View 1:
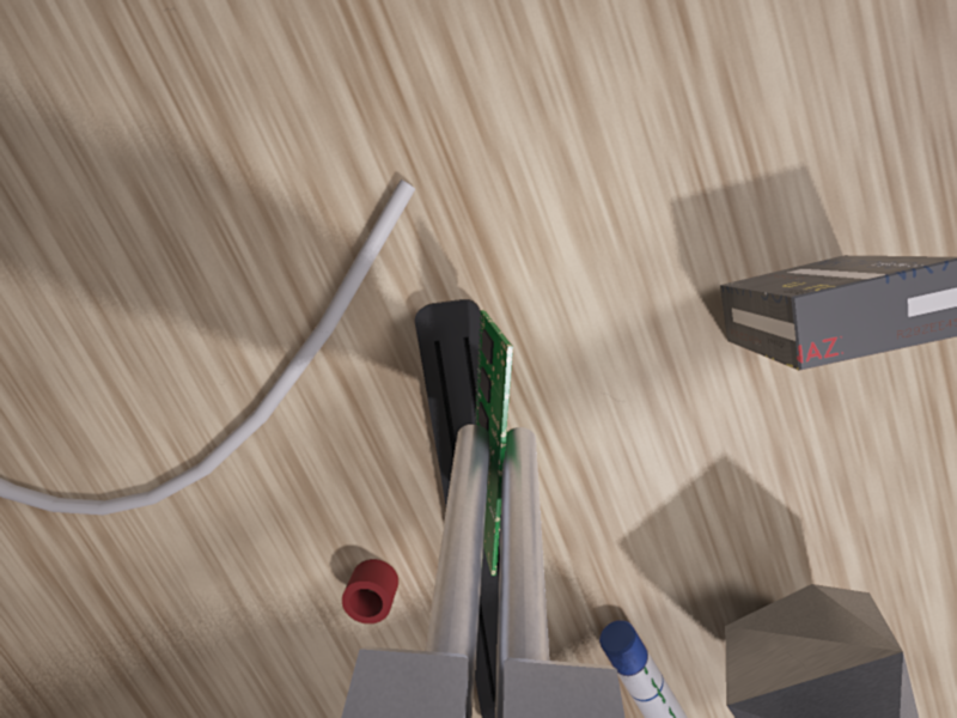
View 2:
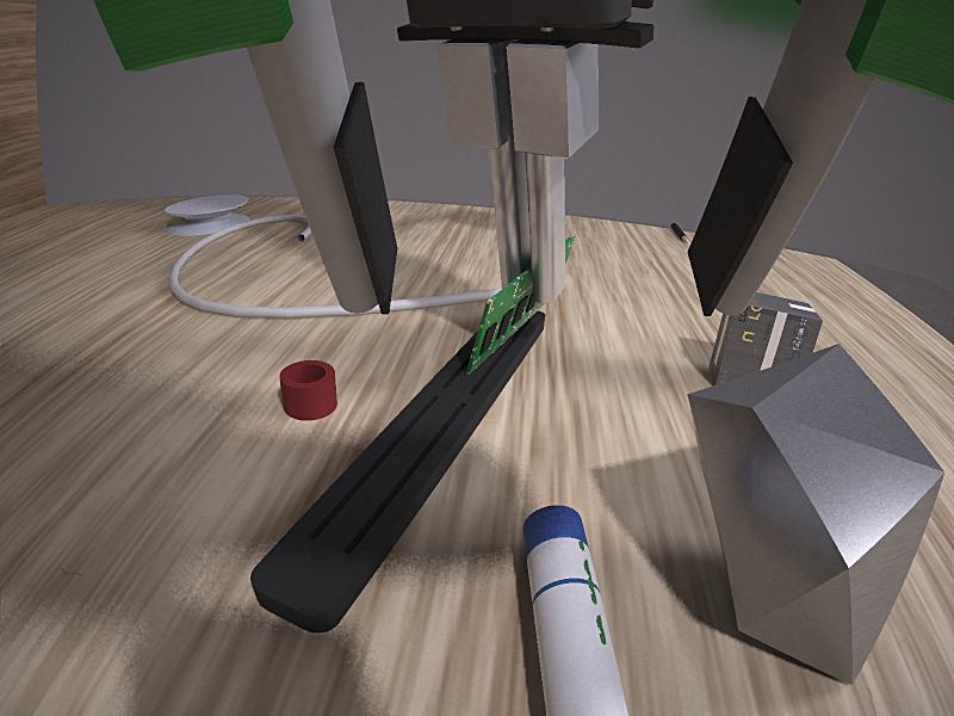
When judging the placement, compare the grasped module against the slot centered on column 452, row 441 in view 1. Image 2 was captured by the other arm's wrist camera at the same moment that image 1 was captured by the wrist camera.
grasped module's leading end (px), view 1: (477,414)
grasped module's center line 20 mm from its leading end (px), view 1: (488,441)
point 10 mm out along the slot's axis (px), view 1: (449,451)
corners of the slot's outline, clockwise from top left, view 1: (434,344), (440,343), (469,529), (464,529)
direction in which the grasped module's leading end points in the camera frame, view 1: [-0.19, -0.36, 0.91]
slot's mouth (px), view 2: (481,346)
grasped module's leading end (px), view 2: (515,330)
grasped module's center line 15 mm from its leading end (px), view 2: (523,305)
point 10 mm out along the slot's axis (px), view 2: (482,326)
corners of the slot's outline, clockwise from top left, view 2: (506,315), (509,315), (448,386), (442,385)
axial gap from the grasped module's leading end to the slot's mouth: 6 mm
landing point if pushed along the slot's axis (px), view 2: (514,341)
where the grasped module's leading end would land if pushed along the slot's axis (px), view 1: (478,409)
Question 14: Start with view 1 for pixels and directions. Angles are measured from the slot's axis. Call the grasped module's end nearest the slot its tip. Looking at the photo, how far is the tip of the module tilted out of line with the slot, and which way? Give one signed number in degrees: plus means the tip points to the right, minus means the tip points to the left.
-16°
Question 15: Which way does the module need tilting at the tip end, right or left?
Right
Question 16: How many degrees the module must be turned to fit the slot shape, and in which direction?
10° counterclockwise
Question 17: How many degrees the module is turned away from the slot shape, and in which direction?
10° clockwise
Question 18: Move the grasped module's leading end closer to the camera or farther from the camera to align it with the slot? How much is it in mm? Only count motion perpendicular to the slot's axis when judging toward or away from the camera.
16 mm farther
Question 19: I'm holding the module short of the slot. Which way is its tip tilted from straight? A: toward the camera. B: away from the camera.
A
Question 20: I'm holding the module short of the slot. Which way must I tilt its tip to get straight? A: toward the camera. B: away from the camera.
B
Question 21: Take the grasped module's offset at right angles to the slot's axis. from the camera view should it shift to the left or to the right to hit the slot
to the left
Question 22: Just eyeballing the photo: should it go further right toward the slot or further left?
It should go further left.
